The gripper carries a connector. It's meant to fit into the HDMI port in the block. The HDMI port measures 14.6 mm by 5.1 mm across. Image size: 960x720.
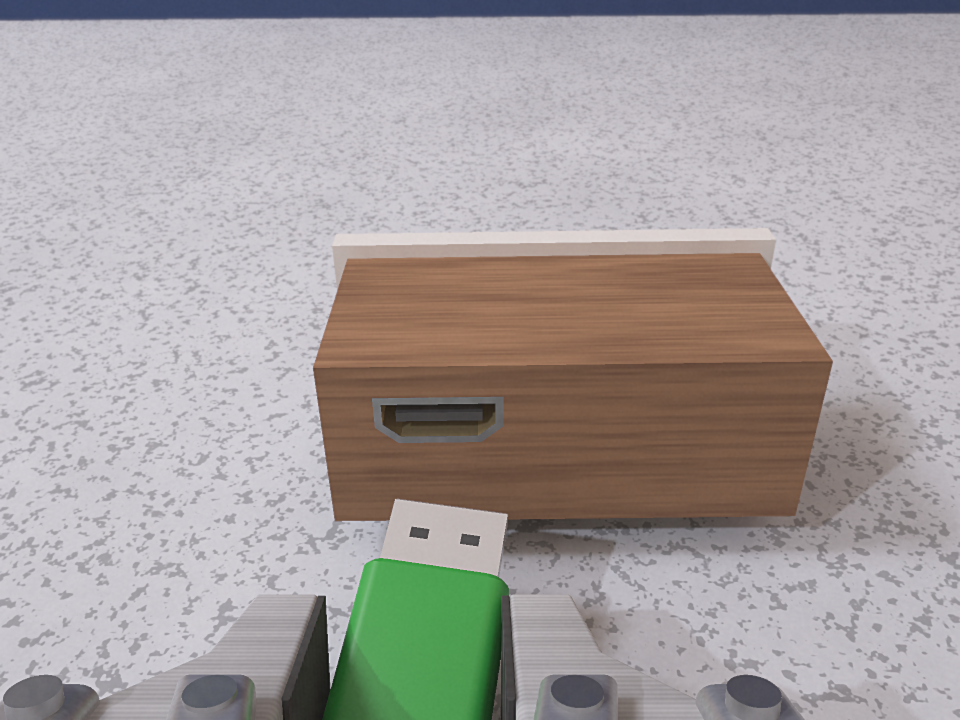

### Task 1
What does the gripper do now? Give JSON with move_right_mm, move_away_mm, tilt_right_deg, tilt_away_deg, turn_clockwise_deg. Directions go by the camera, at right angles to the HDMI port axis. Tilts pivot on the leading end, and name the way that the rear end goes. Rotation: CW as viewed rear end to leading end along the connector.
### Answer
{"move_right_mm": -2.4, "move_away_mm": -7.7, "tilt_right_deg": 8, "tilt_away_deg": -20, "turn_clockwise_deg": -1}
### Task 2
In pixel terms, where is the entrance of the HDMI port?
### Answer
[438, 420]
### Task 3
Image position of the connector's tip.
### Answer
[452, 513]
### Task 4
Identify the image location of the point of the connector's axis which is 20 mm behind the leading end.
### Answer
[418, 675]
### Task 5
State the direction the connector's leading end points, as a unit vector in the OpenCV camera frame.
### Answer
[0.17, -0.77, 0.61]
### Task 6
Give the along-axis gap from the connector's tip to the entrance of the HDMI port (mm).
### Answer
9 mm
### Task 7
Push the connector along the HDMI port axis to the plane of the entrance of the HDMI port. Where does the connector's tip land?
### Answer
[454, 468]
